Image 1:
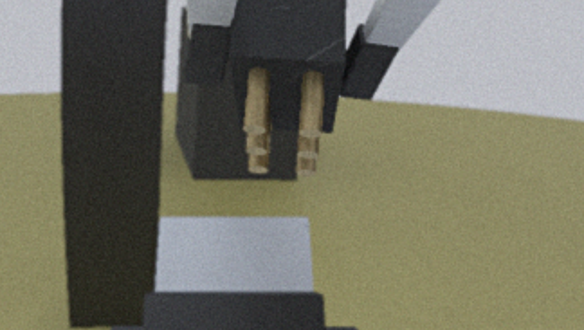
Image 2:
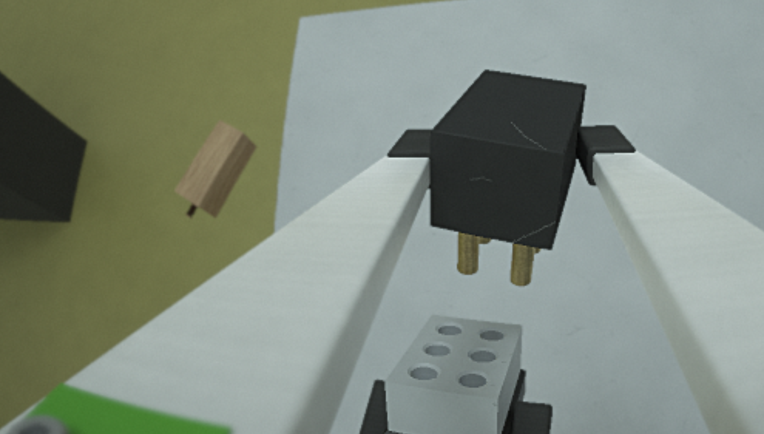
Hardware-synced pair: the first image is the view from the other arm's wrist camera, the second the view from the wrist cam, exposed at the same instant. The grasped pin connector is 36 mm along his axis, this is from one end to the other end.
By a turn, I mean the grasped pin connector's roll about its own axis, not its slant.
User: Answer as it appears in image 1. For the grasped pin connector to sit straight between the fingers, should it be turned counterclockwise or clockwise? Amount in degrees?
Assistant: 14° clockwise
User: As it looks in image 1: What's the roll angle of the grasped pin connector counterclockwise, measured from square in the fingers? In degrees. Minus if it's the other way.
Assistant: 14
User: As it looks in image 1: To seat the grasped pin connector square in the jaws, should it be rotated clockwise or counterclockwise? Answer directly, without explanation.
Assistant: clockwise
